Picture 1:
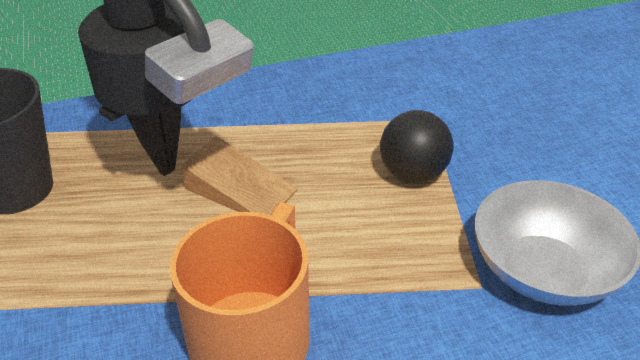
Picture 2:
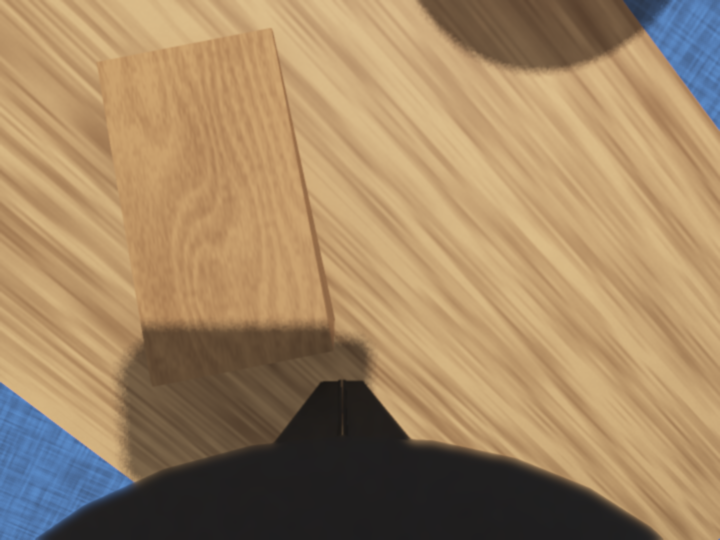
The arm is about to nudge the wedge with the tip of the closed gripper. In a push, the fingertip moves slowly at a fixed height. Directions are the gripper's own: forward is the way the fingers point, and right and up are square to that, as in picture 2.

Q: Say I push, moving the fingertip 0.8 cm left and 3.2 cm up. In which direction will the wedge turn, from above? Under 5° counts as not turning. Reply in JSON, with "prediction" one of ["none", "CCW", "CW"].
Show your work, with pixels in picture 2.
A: The push goes from (342, 386) to (313, 284).
In picture 2, it goes mostly up.
The center of mass is at (229, 242).
The push's line passes right of the center of mass.
Pushing up, right of the center of mass, turns it counterclockwise.
Answer: {"prediction": "CCW"}
